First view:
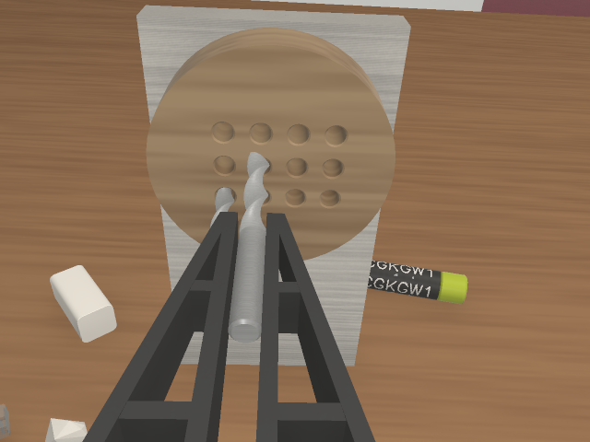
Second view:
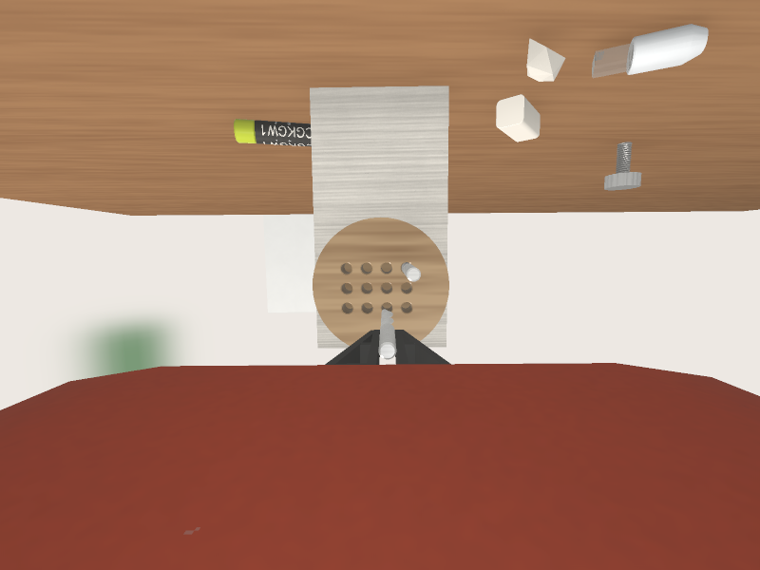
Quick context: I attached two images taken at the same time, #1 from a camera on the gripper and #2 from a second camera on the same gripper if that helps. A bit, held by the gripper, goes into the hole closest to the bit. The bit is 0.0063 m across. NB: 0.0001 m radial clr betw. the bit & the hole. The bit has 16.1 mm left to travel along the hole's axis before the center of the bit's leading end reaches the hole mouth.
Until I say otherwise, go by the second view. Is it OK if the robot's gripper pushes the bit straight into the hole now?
Yes. It's lined up and straight, so guide it straight in.
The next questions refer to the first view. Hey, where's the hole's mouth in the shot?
(260, 134)
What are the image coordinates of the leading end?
(258, 159)
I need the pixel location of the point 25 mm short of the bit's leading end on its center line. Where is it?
(255, 207)
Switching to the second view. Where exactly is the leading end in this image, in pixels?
(387, 313)
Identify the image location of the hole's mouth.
(387, 307)
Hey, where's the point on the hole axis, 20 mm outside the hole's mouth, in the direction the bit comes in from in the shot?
(387, 314)
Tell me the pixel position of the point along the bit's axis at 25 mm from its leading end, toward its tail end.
(387, 323)
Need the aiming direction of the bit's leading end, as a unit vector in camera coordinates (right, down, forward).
[0.01, -0.11, 0.99]
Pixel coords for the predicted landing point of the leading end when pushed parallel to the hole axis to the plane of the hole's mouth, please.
(387, 307)
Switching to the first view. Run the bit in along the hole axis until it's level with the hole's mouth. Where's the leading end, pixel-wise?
(260, 133)
